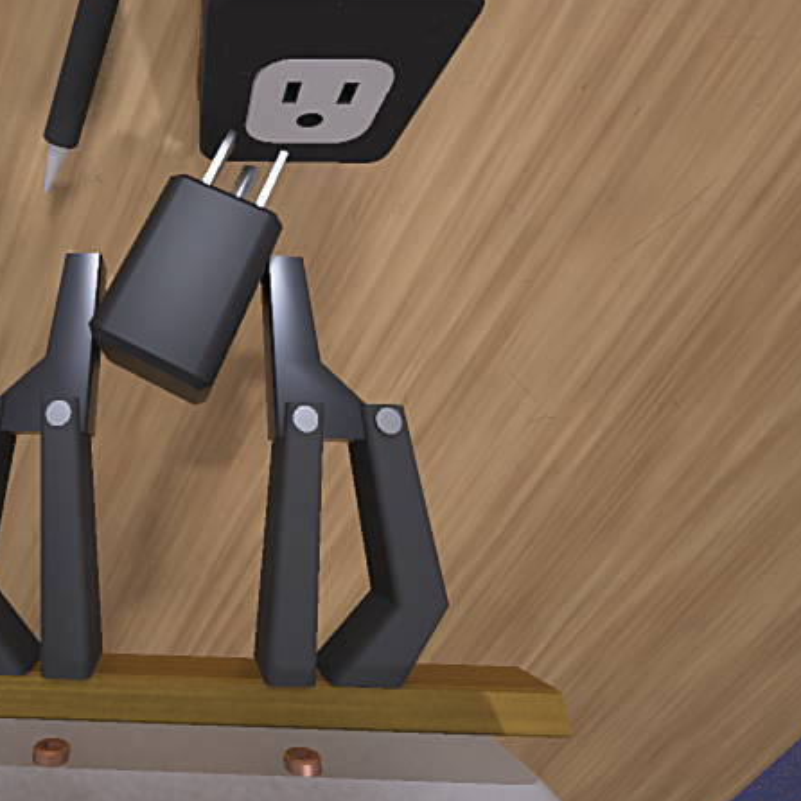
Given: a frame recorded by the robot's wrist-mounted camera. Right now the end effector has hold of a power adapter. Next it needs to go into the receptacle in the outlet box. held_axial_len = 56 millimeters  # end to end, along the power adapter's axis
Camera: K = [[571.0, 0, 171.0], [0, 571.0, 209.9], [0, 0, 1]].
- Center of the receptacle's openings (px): (314, 106)
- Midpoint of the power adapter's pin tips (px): (255, 157)
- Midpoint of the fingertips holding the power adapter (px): (183, 264)
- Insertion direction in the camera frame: [0.02, -0.91, 0.42]
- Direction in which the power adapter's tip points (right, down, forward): [0.44, -0.82, 0.36]
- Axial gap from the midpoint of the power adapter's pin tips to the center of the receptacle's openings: 1.0 cm
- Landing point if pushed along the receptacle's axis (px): (253, 122)
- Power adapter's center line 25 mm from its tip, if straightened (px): (259, 255)
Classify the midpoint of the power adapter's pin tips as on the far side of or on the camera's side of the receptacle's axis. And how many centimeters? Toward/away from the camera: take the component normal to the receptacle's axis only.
0.4 cm to the far side
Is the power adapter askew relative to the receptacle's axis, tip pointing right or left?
Right
